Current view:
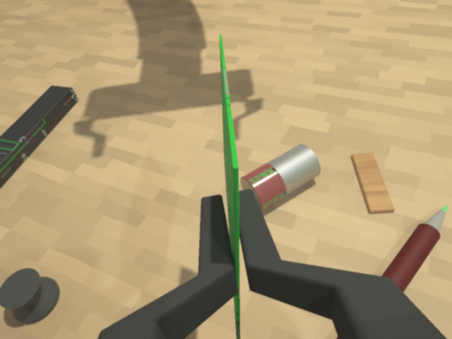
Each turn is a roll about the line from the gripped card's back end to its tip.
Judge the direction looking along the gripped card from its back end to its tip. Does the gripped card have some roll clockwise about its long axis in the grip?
yes

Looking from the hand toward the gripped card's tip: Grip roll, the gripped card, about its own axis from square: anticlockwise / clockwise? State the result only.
clockwise

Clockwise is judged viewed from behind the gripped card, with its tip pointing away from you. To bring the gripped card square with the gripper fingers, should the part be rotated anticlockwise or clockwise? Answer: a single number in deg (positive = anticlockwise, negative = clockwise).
6.3

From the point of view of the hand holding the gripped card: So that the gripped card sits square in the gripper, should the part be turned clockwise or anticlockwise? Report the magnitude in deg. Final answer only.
6.3 degrees anticlockwise
